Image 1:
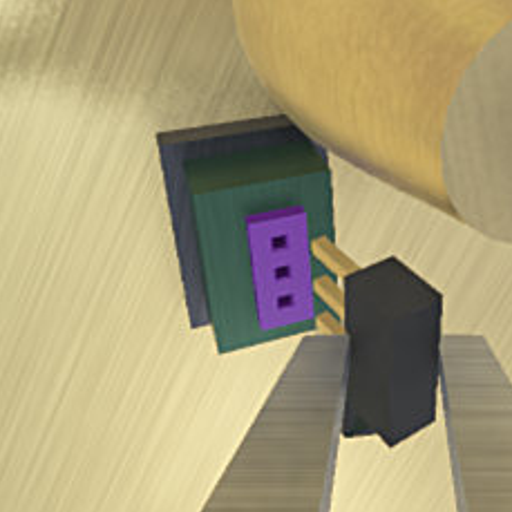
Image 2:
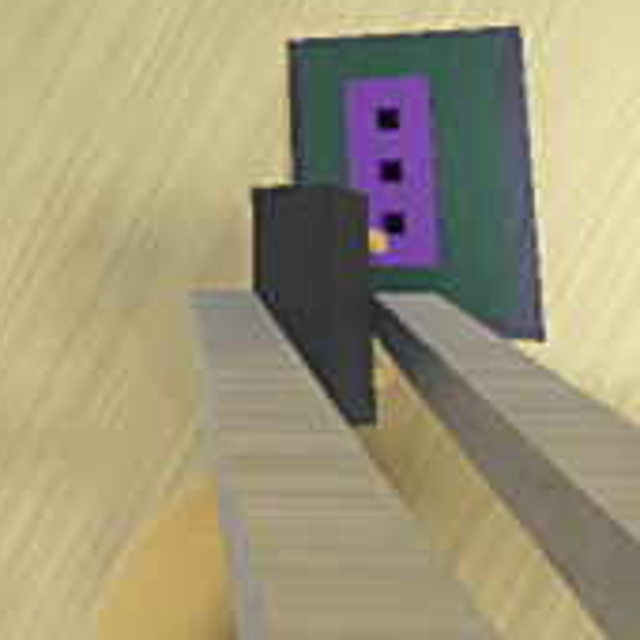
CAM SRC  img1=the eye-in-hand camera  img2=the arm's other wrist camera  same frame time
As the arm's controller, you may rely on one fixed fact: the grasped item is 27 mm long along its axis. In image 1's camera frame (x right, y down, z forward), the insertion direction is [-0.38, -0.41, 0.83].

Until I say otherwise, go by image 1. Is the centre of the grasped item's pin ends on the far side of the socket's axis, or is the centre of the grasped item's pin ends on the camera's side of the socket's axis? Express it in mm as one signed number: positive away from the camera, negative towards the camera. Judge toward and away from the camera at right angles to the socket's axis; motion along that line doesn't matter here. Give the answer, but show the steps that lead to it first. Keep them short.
Leading end at (320, 282), socket at (283, 273)
Gap along the axis ≈ 33.7 mm
Pushed straight in, it lands at (274, 197)
Its miss has a component of 72.1 px towards the camera
Scale that way ≈ 3.84 px/mm
Offset = 72.1 / 3.84 = 18.8 mm
Answer: -18.8
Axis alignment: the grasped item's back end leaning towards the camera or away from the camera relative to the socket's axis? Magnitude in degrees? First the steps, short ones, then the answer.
If it were straight, the grasped item would be seen about 38° from end-on
It's seen about 46° from end-on
Its back end leans 46 - 38 = 8° away from the camera, so its leading end points towards the camera
Answer: Away, 8°
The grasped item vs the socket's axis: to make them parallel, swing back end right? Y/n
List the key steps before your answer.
Leading end at (320, 282)
20 mm back along its center line: (389, 349)
If it were straight, that would be at (359, 356)
The difference has a component of 30.1 px right
At about 6.75 px/mm, that's 30.1 / 6.75 = 4.5 mm
Its back end leans asin(4.5 / 20) = 13° that way, so its leading end points left
Answer: No
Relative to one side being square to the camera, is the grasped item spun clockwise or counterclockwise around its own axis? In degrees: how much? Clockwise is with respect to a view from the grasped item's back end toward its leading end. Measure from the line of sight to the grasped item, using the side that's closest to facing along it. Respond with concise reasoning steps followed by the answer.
Across its leading end, its midline runs from (314, 285) to (326, 280)
Square to the camera, that would run from (315, 288) to (325, 277)
So it's rolled about 33° clockwise
Answer: Clockwise, 33°
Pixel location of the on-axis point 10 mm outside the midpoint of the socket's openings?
(294, 298)
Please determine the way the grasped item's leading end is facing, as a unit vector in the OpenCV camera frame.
[-0.60, -0.40, 0.70]
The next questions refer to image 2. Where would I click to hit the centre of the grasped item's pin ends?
(378, 308)
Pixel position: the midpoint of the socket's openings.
(390, 170)
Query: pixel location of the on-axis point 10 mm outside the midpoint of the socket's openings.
(384, 165)
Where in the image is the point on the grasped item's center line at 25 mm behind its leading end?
(297, 303)
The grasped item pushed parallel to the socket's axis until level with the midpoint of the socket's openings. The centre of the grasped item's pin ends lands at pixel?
(398, 301)
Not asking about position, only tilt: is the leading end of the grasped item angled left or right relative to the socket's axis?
Right
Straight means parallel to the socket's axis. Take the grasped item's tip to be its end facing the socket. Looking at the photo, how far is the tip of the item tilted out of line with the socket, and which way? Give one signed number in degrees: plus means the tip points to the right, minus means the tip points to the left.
14°
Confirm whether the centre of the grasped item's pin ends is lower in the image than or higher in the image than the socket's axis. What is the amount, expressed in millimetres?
Lower, 19.6 mm
